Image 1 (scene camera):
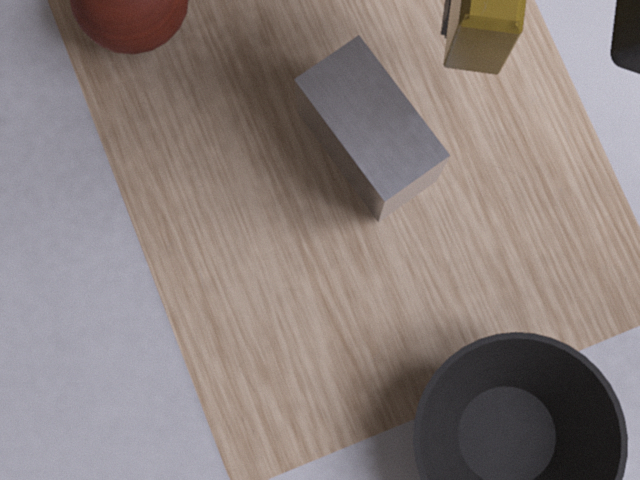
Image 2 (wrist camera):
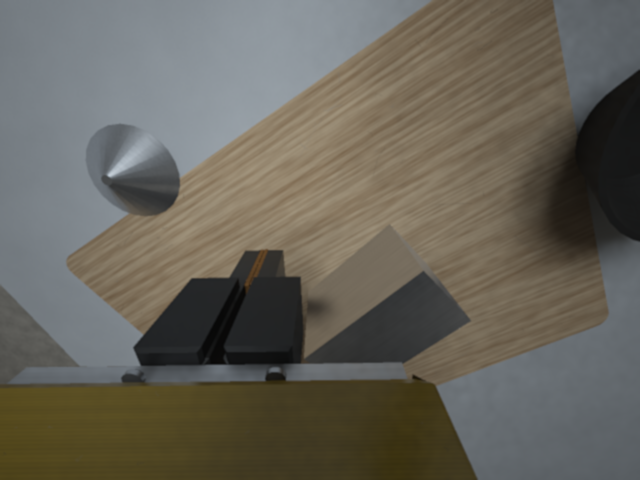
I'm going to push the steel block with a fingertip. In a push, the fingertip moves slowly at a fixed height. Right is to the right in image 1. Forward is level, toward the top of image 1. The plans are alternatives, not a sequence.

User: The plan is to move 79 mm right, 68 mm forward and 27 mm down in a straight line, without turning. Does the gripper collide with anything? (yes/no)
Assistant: no

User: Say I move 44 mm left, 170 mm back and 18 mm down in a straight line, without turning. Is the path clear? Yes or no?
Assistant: No

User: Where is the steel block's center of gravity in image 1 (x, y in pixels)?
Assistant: [369, 132]

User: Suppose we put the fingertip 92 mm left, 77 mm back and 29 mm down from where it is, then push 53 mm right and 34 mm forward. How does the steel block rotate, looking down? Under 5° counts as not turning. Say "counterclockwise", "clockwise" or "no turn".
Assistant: clockwise

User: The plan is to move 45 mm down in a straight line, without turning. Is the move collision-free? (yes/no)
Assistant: yes

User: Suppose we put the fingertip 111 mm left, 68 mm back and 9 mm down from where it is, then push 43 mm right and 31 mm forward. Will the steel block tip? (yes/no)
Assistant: no

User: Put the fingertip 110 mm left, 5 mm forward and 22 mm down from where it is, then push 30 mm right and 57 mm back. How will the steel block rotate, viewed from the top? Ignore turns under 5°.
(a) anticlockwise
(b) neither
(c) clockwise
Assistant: a

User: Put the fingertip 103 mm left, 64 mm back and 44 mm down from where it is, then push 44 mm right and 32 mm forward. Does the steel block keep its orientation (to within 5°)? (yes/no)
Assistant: no

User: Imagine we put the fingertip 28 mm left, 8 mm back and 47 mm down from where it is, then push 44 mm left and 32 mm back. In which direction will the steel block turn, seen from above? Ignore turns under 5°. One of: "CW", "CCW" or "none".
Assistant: CCW

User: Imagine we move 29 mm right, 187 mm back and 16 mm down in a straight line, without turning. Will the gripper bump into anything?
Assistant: Yes.
